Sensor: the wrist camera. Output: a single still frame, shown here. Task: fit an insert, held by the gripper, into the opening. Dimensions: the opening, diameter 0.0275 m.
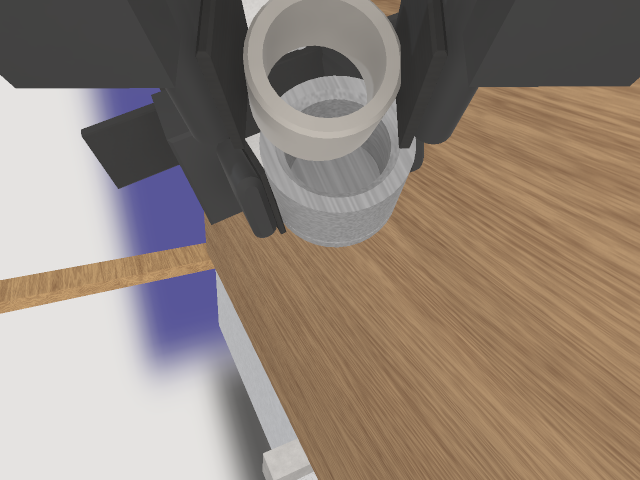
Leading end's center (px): [316, 95]
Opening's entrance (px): [337, 140]
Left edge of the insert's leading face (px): [248, 90]
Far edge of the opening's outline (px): [338, 94]
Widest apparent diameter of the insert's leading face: 135 px
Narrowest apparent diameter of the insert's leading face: 127 px
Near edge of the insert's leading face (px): [312, 160]
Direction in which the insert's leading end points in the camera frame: [-0.11, 0.07, 0.99]
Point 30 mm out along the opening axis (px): [343, 49]
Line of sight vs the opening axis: 32 degrees
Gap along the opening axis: 24 mm
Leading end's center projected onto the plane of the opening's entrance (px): [317, 157]
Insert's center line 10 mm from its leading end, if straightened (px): [315, 56]
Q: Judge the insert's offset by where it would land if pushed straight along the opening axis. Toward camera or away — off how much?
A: 5 mm toward the camera.
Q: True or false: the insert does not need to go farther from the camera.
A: False
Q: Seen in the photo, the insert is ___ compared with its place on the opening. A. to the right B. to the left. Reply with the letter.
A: B
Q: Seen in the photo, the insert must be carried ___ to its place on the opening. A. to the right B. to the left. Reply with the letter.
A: A
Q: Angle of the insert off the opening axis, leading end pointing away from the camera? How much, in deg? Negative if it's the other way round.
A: 14
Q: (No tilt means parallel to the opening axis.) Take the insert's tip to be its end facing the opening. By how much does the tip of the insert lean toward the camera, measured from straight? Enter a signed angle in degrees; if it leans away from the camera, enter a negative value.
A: -14°
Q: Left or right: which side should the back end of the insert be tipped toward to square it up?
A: Left
